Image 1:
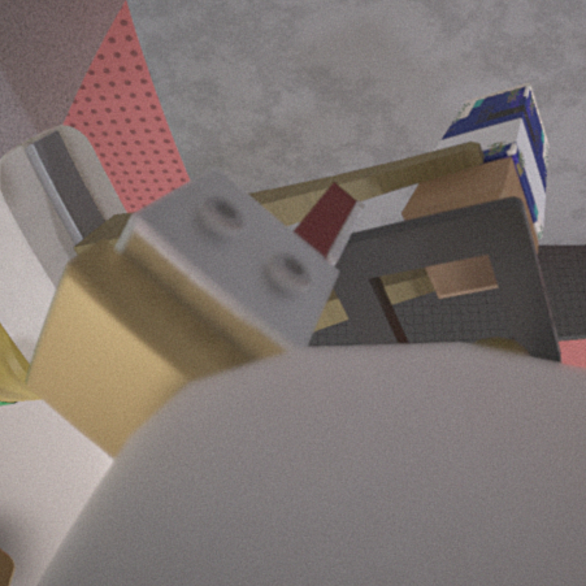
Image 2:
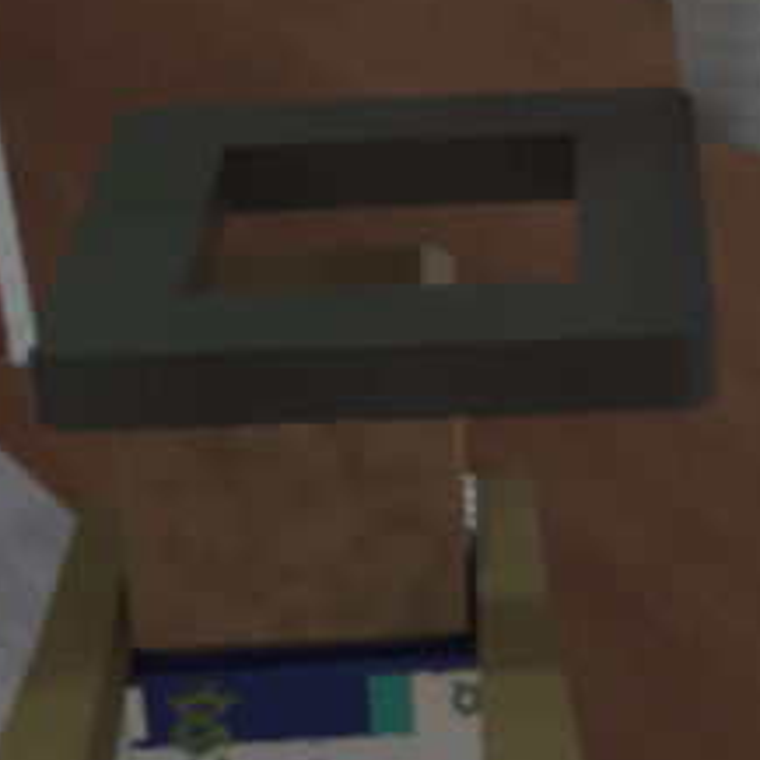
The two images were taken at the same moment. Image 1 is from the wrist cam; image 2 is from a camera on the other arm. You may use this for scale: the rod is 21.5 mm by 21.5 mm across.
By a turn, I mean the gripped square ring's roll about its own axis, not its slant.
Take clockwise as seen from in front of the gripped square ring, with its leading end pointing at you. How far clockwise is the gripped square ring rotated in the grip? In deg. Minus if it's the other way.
-31

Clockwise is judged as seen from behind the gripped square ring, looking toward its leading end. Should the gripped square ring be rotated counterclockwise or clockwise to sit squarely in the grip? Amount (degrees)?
31° counterclockwise

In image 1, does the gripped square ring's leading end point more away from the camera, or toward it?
Away

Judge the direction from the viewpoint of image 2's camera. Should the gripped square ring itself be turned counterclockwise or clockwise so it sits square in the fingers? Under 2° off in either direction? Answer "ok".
Counterclockwise

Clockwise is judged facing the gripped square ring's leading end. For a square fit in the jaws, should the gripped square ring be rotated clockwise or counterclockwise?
Clockwise

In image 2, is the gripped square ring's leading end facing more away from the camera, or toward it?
Away
